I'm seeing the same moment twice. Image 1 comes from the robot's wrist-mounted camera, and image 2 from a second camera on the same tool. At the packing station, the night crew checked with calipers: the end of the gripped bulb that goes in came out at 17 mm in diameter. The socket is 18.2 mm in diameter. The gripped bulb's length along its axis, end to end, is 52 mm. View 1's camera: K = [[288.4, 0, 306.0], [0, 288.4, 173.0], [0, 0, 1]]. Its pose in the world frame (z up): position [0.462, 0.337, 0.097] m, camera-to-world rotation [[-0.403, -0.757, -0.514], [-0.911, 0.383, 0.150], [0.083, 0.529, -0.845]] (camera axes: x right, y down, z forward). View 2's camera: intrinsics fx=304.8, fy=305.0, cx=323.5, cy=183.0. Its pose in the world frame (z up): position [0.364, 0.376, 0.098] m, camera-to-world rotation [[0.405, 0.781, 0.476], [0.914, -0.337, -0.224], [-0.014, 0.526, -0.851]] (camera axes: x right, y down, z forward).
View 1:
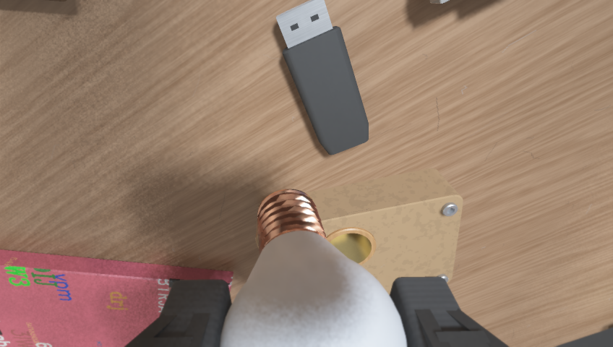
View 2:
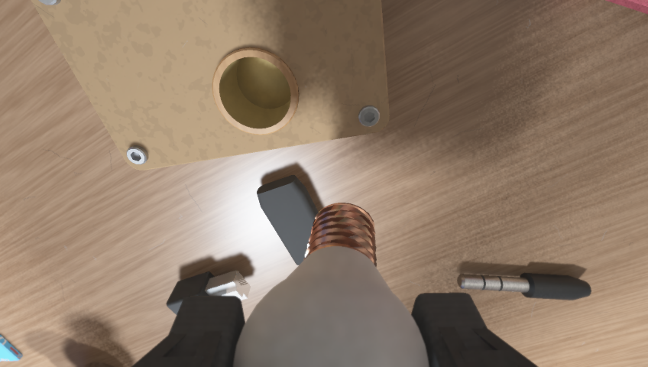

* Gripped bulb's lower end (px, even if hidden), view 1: [286, 211]
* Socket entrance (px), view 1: [348, 250]
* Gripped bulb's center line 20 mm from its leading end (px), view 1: [297, 268]
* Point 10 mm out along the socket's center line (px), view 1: [354, 271]
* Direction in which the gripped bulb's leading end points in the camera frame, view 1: [-0.18, -0.53, 0.83]
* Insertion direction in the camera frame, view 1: [-0.08, -0.53, 0.84]
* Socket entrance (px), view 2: [255, 95]
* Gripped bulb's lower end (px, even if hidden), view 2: [343, 226]
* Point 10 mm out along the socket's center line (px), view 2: [246, 107]
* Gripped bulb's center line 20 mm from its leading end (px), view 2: [338, 285]
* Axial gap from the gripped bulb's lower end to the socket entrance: 13 mm
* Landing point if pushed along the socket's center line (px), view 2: [341, 198]
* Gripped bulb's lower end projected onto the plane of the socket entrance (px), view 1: [285, 185]

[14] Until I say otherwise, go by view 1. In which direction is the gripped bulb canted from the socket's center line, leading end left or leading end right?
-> Left

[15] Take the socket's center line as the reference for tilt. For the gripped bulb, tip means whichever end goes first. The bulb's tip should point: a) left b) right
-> b

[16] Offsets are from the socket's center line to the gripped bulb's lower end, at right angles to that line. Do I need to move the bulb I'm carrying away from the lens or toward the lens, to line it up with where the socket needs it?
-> I need to move it away from the lens.

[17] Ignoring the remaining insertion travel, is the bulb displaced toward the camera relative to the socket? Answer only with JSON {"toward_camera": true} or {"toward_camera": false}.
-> {"toward_camera": true}

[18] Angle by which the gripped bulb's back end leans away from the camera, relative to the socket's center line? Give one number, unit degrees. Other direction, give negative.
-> 1

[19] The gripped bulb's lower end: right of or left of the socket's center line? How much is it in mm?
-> 18 mm left

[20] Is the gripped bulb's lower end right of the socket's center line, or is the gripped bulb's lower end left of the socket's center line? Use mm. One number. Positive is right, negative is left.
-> -18
